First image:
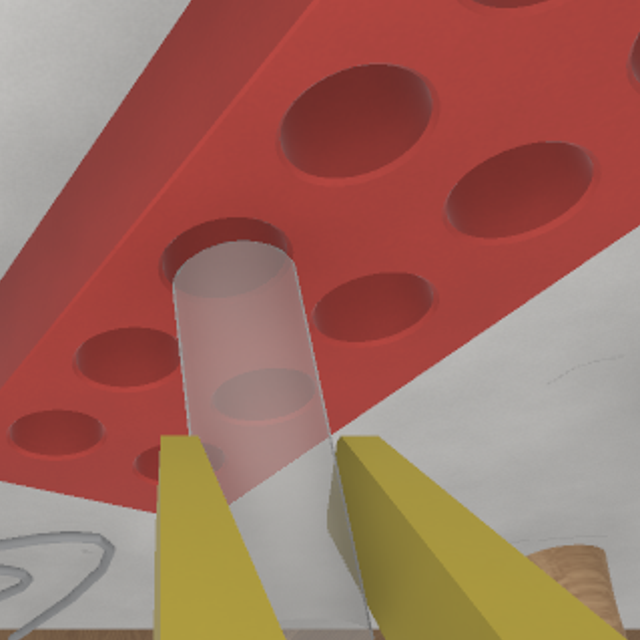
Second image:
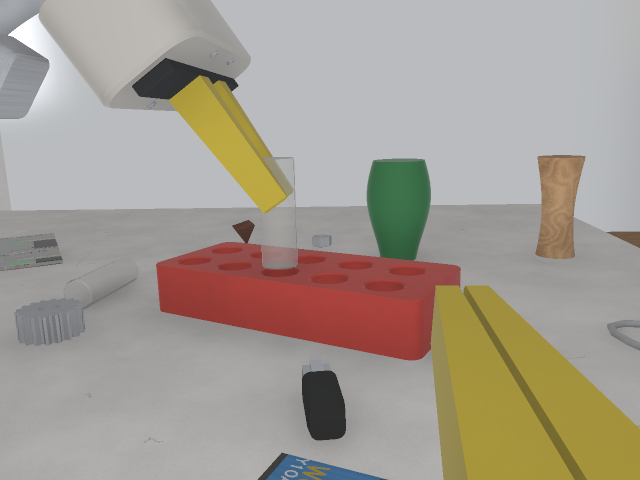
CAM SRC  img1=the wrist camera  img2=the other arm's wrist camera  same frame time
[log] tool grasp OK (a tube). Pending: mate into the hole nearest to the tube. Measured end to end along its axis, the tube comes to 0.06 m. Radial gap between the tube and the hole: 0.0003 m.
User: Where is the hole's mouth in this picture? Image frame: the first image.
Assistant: (224, 263)
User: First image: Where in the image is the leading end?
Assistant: (233, 277)
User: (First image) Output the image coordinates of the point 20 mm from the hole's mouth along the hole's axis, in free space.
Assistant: (240, 364)
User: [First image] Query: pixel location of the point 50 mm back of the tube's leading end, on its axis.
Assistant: (280, 570)
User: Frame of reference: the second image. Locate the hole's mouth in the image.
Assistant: (280, 271)
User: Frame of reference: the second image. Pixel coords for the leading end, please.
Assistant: (280, 266)
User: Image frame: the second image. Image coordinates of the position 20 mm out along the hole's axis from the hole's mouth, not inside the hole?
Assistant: (278, 236)
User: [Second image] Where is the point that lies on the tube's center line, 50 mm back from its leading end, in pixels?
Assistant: (276, 176)
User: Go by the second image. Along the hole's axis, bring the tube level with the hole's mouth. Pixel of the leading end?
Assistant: (280, 271)
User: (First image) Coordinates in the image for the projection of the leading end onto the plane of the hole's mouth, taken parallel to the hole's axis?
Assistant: (230, 263)
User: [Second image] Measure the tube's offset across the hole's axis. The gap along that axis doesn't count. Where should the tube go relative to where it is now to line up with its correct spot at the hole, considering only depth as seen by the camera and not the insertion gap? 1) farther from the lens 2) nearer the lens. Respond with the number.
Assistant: 2
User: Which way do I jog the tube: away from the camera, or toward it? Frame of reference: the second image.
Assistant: toward
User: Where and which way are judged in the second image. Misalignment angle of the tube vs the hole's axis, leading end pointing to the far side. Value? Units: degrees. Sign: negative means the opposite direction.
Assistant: 0
